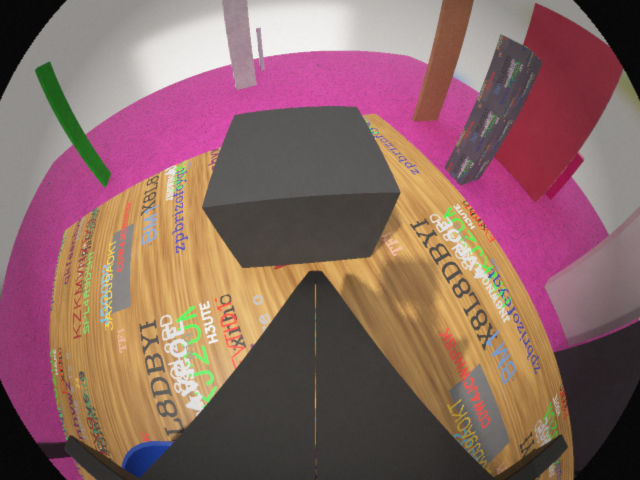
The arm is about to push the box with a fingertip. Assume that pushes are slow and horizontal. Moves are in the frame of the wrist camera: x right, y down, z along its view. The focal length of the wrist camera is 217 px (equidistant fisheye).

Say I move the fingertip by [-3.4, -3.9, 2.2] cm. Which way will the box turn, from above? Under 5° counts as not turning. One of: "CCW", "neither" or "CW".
CW

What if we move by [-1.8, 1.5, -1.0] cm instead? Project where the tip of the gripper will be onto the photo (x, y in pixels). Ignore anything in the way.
[276, 311]

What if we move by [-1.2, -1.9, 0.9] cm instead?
[292, 237]
